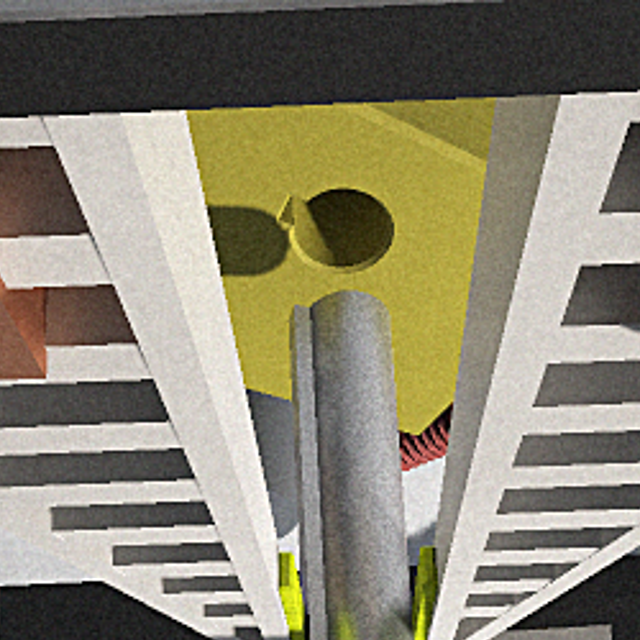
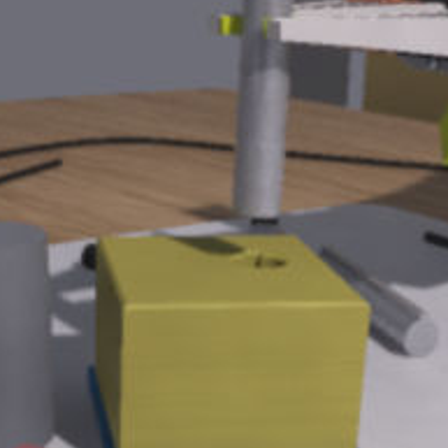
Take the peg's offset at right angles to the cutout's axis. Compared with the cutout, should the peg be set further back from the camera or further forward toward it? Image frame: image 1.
Further forward

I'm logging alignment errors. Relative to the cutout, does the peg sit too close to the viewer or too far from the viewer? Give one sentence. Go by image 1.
It sits too far from the viewer.

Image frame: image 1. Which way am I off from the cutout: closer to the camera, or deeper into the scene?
Deeper into the scene.

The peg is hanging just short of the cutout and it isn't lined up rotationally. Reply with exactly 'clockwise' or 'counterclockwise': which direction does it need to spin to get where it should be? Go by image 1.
clockwise
